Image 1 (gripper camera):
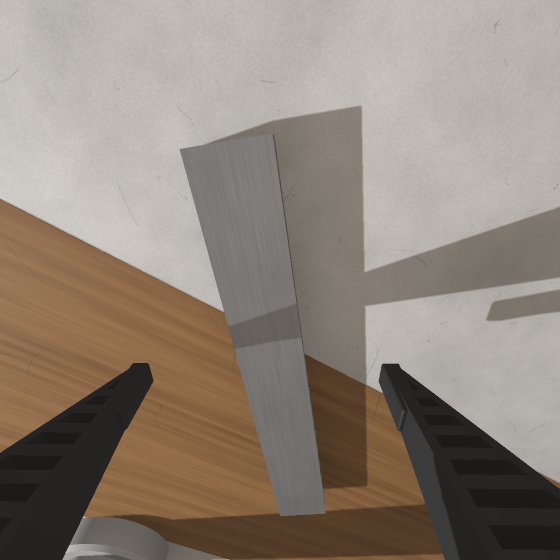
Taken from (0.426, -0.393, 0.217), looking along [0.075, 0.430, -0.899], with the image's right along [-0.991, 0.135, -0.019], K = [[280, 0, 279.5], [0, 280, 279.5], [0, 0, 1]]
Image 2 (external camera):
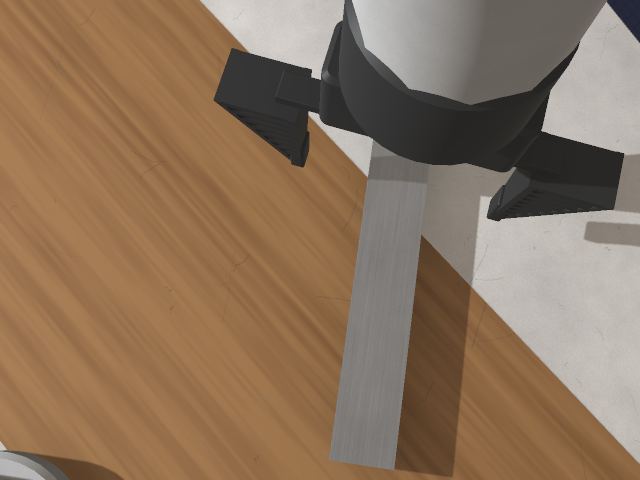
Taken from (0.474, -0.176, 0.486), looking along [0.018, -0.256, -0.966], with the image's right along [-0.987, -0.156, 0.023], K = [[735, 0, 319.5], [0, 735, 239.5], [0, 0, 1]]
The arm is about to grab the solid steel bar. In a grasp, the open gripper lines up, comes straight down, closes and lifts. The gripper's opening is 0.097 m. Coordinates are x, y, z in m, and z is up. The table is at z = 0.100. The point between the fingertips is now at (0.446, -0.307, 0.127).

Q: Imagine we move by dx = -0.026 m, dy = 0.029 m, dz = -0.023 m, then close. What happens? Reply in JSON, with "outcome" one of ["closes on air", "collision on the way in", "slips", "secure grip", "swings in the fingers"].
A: {"outcome": "secure grip"}
